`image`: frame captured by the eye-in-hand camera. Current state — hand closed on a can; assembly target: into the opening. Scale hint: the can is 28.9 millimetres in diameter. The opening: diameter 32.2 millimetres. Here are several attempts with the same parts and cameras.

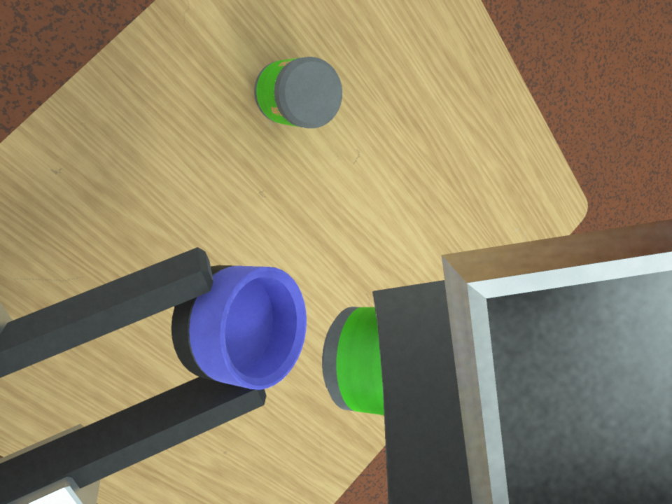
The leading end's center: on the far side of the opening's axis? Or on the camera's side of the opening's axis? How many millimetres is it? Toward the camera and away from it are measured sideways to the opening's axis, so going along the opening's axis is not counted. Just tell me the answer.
Far side, 3.0 mm

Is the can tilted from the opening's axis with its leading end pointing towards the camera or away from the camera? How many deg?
Towards, 5°
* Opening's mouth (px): x=268, y=327
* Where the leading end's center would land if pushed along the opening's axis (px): x=271, y=345
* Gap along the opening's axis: 29.0 mm

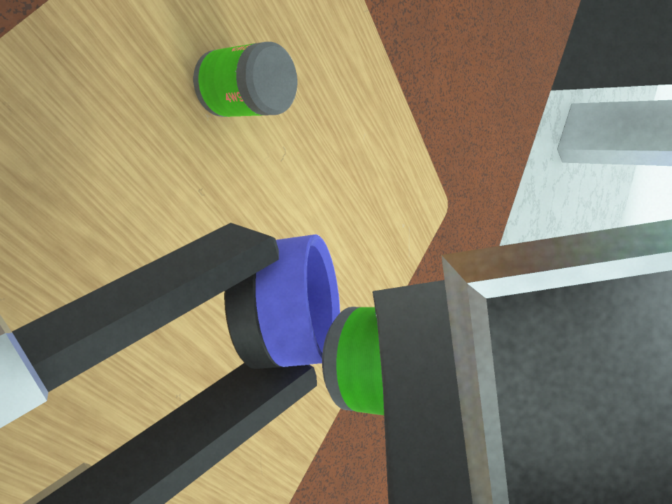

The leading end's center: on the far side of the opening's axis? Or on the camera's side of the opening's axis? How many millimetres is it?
Camera's side, 4.1 mm

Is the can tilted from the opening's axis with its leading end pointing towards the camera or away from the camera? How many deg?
Away, 18°
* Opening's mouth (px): x=324, y=297
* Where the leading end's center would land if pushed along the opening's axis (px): x=327, y=358
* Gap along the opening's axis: 5.5 mm

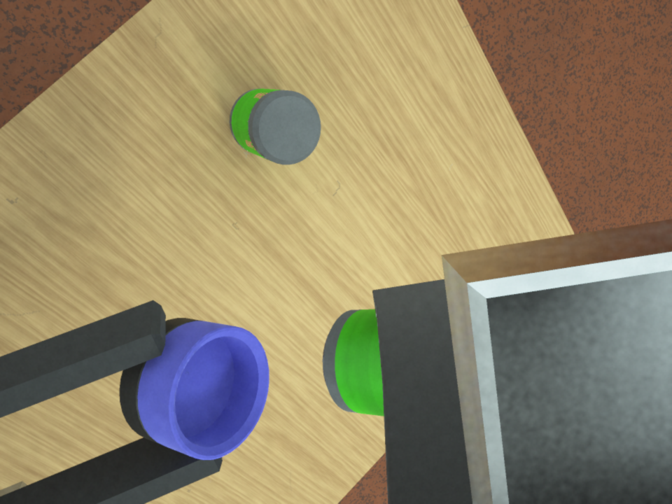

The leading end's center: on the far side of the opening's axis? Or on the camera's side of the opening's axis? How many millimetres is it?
Far side, 14.9 mm

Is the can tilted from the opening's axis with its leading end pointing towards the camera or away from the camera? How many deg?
Away, 3°
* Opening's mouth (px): x=225, y=392
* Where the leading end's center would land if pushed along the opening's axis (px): x=271, y=345
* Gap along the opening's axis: 30.4 mm

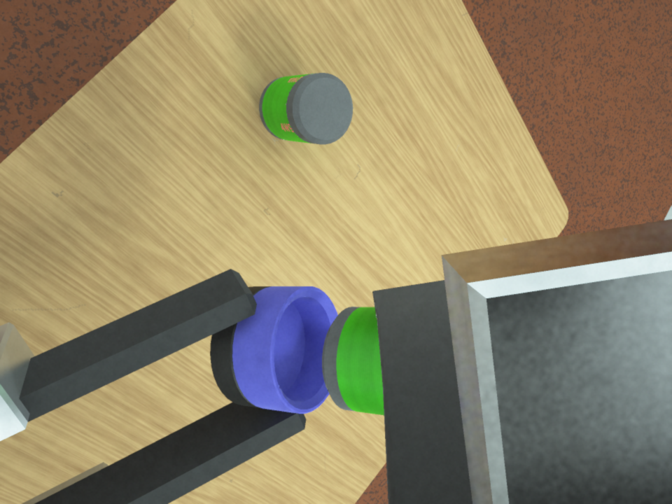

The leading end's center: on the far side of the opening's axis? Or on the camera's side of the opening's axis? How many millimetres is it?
Camera's side, 3.8 mm

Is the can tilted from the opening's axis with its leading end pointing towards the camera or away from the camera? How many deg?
0°
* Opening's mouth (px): x=310, y=348
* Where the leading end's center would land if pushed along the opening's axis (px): x=303, y=353
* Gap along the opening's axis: 14.9 mm

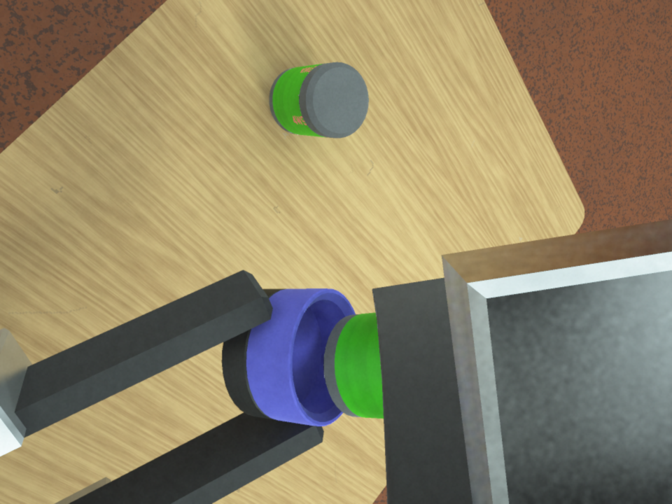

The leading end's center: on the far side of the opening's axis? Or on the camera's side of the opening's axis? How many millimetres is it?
Far side, 6.7 mm

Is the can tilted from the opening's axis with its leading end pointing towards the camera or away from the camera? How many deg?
Away, 9°
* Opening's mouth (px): x=329, y=356
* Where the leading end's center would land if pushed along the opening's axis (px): x=341, y=364
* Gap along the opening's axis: 3.5 mm

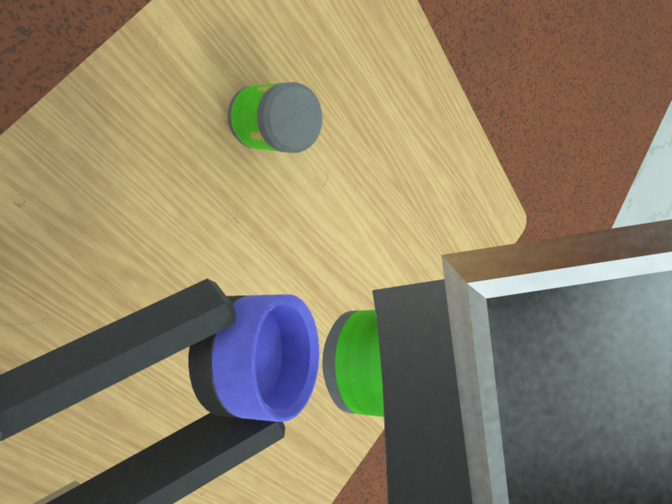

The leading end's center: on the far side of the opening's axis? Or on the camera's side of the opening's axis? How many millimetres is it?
Camera's side, 1.2 mm

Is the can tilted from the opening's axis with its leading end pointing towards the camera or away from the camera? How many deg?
Away, 9°
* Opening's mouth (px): x=289, y=356
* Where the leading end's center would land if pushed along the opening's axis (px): x=287, y=358
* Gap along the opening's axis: 20.8 mm

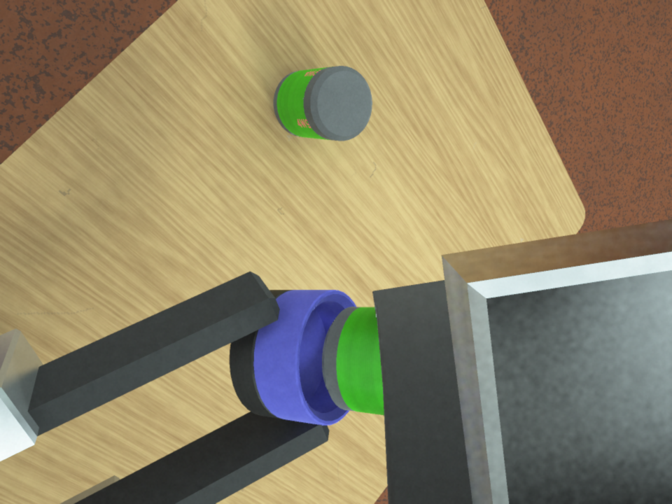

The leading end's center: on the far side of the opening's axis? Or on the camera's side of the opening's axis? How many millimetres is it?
0.0 mm

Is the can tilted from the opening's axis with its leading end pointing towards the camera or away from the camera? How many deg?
0°
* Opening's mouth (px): x=335, y=356
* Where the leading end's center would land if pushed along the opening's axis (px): x=335, y=356
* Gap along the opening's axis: 3.5 mm

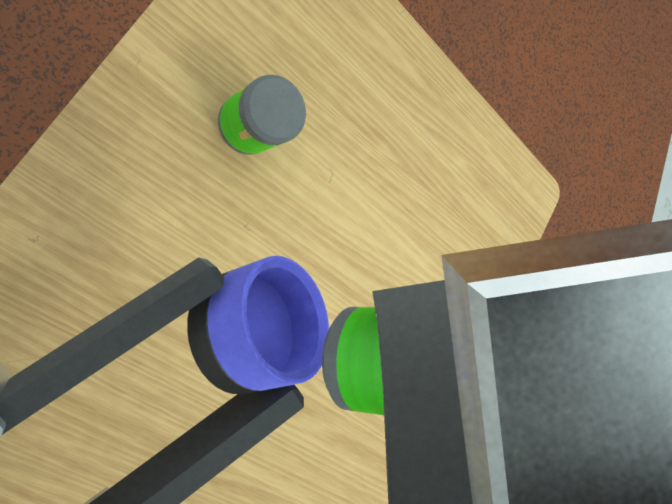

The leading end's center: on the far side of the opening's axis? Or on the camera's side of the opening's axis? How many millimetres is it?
Far side, 4.1 mm

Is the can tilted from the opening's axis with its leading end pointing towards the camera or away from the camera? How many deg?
Towards, 2°
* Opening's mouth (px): x=290, y=317
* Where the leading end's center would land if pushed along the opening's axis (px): x=309, y=364
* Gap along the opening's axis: 13.3 mm
